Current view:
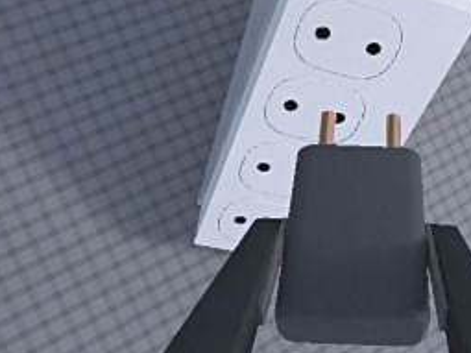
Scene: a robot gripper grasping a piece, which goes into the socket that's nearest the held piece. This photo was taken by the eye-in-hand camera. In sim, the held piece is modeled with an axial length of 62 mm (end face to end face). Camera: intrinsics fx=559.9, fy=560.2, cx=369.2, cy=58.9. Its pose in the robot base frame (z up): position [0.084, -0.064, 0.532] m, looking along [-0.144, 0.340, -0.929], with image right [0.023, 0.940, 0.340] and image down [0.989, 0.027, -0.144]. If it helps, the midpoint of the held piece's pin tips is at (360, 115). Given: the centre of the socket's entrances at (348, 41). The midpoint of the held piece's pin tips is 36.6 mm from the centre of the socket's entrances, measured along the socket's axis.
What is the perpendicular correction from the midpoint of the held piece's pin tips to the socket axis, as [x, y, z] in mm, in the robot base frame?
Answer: [-1.6, -2.0, 1.1]

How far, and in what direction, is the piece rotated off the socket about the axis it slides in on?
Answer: 21 degrees counterclockwise

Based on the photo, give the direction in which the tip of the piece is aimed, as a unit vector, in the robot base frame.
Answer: [-0.77, 0.25, -0.58]

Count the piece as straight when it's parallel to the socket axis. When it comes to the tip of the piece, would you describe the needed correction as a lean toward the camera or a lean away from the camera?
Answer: Away

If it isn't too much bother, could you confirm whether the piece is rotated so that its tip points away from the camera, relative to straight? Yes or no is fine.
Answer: No

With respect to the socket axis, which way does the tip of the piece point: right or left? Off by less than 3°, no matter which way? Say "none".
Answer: right

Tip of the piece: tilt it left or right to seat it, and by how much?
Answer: Left by 7°

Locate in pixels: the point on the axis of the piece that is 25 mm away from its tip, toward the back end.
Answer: (357, 187)

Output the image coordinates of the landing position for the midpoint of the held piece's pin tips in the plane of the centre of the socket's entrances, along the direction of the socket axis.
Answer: (353, 46)

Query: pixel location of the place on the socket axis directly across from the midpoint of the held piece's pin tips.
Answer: (355, 109)

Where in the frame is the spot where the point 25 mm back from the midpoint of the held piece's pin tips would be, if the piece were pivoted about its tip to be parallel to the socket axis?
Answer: (368, 178)

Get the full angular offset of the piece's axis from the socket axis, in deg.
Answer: 10°
